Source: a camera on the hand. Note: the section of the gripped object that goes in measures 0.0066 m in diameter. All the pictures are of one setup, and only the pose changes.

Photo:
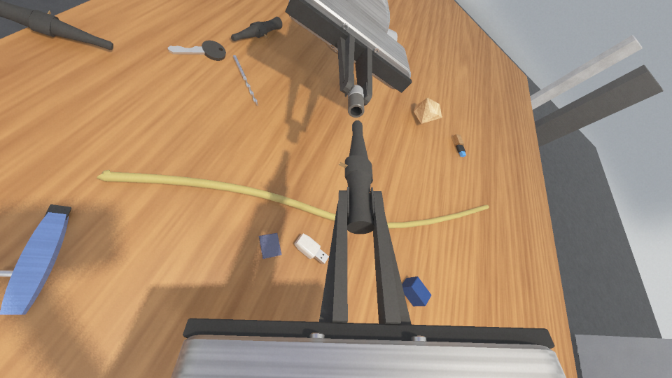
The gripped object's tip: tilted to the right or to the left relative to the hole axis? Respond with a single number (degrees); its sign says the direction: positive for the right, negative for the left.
0

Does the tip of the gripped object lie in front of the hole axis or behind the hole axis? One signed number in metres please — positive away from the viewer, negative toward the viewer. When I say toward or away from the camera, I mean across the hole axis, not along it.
-0.0034

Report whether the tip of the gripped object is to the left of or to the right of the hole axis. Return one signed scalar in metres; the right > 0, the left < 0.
0.0005

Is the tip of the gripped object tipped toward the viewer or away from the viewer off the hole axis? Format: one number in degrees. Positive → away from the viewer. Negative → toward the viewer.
0

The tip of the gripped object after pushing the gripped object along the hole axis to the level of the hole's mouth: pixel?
(356, 107)

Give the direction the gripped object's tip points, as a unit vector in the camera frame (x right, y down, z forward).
[0.03, -0.81, 0.58]

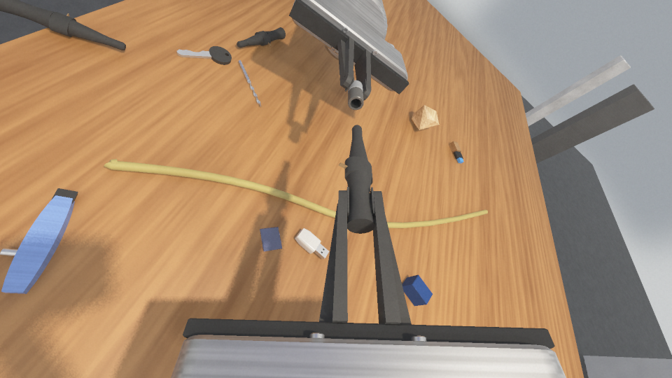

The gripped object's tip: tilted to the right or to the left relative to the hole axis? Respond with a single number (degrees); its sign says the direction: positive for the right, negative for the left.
0

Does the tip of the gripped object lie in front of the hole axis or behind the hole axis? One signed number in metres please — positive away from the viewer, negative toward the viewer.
0.0000

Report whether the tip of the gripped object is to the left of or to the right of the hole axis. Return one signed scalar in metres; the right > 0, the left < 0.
0.0000

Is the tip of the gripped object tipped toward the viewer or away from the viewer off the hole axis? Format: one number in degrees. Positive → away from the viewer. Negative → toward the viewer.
0

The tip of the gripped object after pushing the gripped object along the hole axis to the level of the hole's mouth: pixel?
(355, 103)

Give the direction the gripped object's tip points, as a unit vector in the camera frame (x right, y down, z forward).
[0.03, -0.77, 0.64]

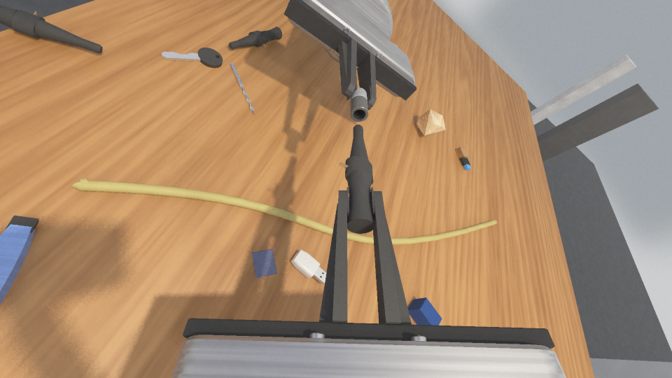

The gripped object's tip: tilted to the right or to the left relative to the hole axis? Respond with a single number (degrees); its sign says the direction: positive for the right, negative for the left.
1

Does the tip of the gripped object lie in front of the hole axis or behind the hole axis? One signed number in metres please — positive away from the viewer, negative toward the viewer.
0.0084

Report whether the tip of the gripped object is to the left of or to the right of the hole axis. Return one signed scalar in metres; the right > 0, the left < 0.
-0.0013

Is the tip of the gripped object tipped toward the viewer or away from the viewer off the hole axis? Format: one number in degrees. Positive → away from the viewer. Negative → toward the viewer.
0

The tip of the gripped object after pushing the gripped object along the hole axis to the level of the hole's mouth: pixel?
(357, 125)

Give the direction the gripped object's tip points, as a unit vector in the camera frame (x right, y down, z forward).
[0.04, -0.77, 0.63]

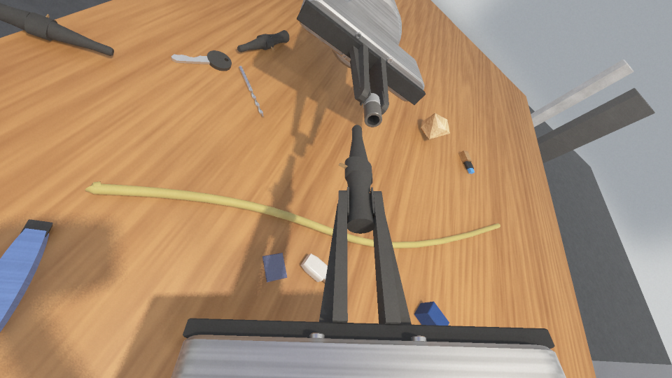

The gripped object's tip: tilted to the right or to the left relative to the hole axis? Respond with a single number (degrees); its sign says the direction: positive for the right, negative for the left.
0

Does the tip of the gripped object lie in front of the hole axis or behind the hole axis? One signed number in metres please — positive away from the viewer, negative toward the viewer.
0.0044

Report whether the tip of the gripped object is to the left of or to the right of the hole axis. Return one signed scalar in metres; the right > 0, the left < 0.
-0.0110

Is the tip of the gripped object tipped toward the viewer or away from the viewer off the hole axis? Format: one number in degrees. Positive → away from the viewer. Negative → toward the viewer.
0

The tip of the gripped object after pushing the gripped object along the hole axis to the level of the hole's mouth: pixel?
(356, 127)

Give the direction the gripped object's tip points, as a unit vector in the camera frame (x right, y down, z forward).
[0.03, -0.77, 0.64]

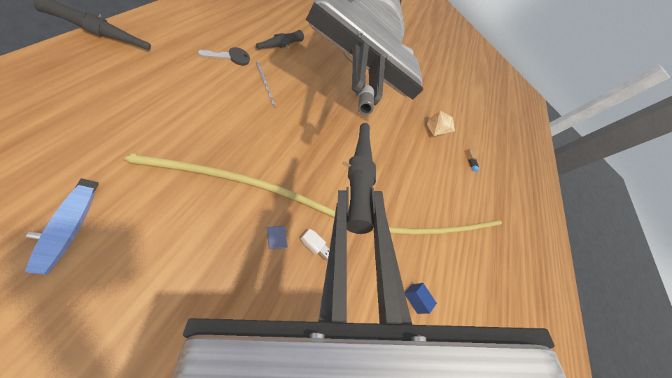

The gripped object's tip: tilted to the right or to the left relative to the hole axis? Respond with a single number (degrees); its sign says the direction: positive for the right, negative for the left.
0

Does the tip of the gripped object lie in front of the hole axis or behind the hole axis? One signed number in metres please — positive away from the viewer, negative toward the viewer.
-0.0049

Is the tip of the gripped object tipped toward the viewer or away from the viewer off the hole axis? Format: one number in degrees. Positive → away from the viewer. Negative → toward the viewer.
-2

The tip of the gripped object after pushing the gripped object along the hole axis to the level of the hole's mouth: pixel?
(366, 102)

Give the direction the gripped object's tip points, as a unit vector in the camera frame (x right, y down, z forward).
[0.10, -0.79, 0.61]

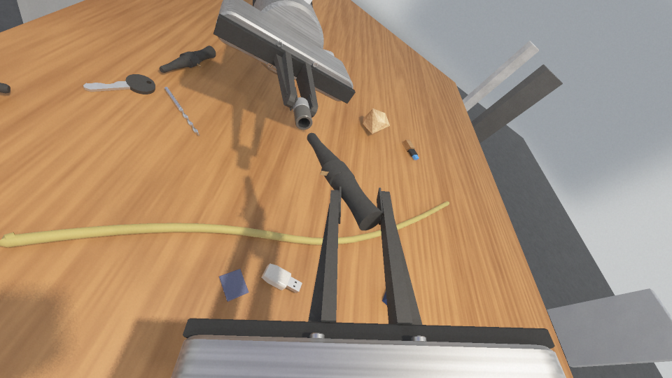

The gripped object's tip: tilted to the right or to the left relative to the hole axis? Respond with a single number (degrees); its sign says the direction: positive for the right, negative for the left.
-15

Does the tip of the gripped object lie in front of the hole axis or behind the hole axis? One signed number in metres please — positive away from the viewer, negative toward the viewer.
0.0039

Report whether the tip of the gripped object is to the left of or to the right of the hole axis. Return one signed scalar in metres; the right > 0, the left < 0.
0.0026

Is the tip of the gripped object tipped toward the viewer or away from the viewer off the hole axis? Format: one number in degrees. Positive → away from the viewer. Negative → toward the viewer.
0

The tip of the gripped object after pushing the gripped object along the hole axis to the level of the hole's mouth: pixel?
(308, 127)

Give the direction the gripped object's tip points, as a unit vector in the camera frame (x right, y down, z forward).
[-0.44, -0.66, 0.60]

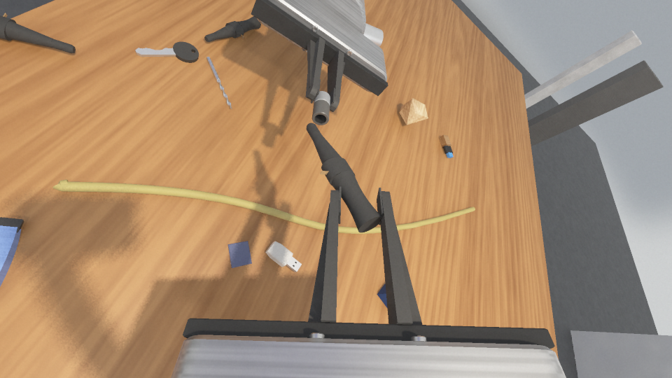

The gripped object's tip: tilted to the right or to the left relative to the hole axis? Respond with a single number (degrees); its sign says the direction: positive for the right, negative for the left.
-27

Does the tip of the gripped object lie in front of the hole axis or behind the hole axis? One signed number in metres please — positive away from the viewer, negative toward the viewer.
-0.0044

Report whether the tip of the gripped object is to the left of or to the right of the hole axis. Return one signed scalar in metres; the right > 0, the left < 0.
-0.0062

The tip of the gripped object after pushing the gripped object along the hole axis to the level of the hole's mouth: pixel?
(311, 112)

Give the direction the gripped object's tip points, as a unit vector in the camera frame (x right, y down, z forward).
[-0.44, -0.76, 0.49]

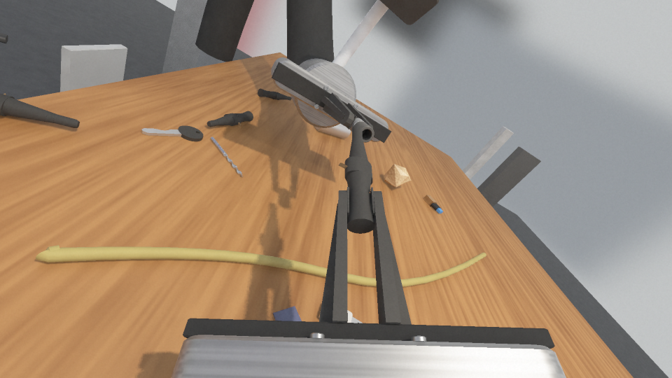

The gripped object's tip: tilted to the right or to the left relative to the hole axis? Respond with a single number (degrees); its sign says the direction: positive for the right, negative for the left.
14

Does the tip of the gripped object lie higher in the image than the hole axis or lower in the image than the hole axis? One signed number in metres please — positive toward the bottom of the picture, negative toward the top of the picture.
-0.0058

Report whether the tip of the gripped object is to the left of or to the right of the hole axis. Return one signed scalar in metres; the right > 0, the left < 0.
-0.0076

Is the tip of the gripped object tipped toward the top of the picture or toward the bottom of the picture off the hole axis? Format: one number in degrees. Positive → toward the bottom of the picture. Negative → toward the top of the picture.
-21

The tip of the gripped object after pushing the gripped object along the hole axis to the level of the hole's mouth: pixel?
(356, 127)

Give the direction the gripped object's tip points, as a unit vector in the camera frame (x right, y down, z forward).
[0.03, -0.77, 0.64]
